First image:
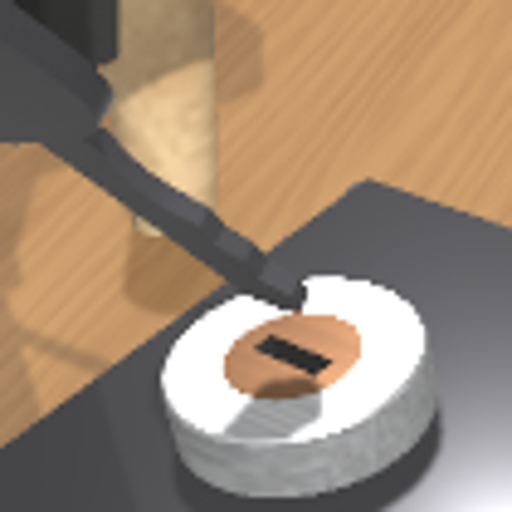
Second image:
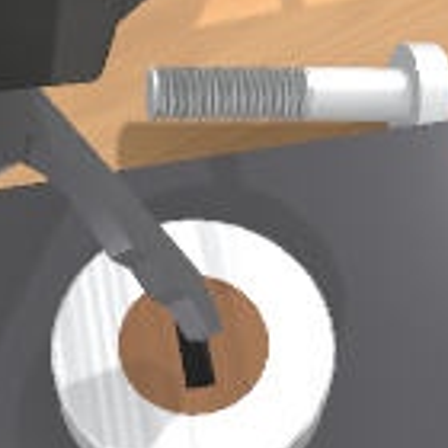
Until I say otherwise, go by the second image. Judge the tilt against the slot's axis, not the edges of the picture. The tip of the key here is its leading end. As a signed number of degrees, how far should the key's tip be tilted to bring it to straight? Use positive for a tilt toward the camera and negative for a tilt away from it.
-15°
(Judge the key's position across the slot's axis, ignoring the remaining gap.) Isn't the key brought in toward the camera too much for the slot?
Yes
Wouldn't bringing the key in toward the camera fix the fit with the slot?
No
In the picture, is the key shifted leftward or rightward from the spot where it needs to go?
It's shifted rightward.
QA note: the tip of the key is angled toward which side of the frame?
Right
